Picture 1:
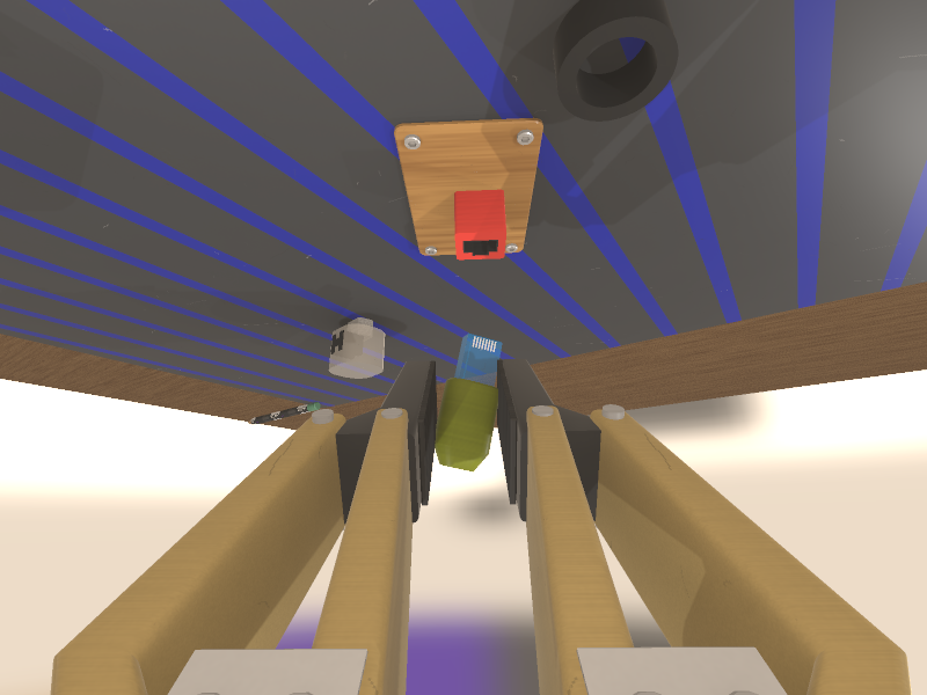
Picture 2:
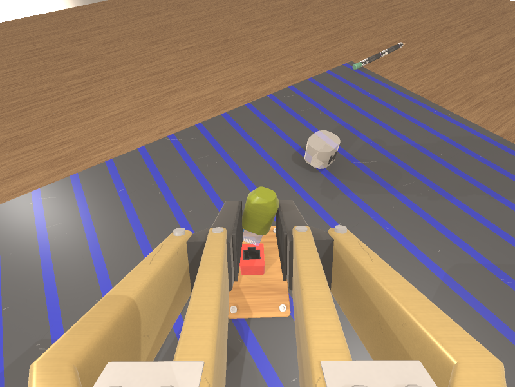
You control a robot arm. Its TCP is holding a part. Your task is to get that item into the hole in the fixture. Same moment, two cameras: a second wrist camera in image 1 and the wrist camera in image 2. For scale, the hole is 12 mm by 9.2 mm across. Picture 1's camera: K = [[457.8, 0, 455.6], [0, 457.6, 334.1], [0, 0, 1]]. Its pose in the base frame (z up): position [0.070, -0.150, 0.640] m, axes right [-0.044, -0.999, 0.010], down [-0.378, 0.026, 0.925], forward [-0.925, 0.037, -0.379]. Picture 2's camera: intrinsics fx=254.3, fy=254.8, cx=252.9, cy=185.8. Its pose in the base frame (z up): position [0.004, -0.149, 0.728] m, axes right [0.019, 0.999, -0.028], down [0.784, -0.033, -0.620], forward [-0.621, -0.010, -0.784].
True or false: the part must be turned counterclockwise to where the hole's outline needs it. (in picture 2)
True

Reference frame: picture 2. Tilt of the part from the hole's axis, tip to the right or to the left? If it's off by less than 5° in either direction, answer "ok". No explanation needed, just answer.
Left

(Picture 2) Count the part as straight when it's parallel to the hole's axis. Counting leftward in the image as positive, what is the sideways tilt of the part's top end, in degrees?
-13.2°

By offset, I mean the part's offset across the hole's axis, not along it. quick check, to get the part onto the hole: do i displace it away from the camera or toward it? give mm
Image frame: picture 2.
away from the camera, 7.4 mm

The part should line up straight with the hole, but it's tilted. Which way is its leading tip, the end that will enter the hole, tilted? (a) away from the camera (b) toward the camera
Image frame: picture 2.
b

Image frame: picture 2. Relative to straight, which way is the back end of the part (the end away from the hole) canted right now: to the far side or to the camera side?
Far side

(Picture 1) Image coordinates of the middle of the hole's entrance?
[480, 246]

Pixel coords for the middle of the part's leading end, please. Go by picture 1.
[482, 339]

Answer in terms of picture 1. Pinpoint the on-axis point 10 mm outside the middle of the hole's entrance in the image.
[481, 269]

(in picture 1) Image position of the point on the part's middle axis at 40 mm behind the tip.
[457, 464]

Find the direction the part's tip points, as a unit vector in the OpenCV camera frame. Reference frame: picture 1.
[0.21, -0.95, 0.24]

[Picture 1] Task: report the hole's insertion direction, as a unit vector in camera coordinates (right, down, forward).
[-0.01, -0.93, 0.38]

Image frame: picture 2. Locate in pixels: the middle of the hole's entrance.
[251, 254]

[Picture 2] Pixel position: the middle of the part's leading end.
[250, 239]

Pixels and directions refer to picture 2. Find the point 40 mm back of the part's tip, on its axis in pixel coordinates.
[265, 194]

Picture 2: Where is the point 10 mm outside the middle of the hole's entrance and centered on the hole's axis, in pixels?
[251, 248]

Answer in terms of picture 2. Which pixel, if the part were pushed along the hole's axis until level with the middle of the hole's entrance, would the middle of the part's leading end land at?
[252, 264]

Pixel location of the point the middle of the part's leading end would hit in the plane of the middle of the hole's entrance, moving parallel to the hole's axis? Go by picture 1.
[479, 234]

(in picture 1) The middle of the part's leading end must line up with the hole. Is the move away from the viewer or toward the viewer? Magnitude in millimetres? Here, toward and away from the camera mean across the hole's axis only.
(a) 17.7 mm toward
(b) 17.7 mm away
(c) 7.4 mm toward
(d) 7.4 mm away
d

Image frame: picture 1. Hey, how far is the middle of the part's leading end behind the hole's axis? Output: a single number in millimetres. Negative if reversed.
-7.4
